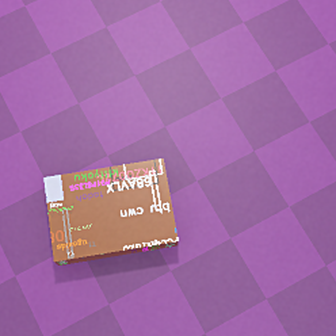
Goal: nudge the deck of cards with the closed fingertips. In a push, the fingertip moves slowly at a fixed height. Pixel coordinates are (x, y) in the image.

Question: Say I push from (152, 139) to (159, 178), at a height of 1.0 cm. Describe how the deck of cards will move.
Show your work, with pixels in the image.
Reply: In the image, it goes mostly down.
The center of mass is at (111, 211).
The push's line passes right of the center of mass.
Pushing down, right of the center of mass, turns it clockwise.
Answer: It slides, and turns clockwise by about 20° (seen from above).
